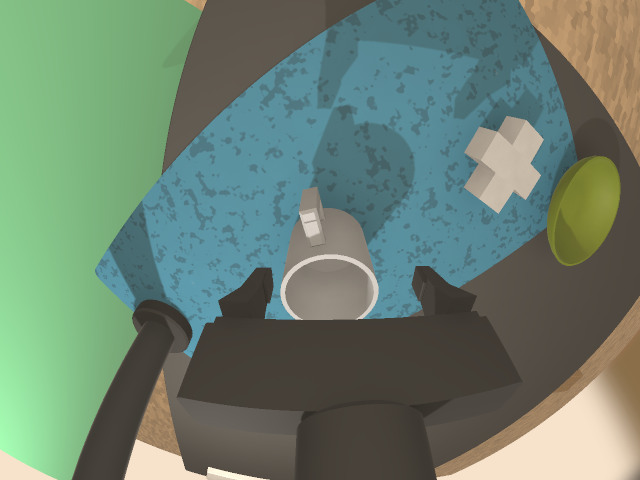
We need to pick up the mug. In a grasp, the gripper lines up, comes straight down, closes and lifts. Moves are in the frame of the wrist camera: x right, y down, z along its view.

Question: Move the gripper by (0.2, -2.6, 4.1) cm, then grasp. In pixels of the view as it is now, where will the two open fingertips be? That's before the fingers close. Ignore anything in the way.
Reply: (284, 235) and (398, 234)

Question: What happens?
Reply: It's held firmly, and lifts cleanly.

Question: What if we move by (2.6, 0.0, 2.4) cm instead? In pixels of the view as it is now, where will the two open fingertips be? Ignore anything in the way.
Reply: (315, 272) and (434, 270)

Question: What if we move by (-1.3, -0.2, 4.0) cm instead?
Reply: (264, 266) and (379, 266)

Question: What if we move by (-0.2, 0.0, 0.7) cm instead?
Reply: (271, 275) and (406, 273)

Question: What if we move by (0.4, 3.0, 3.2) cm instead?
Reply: (286, 311) and (403, 309)
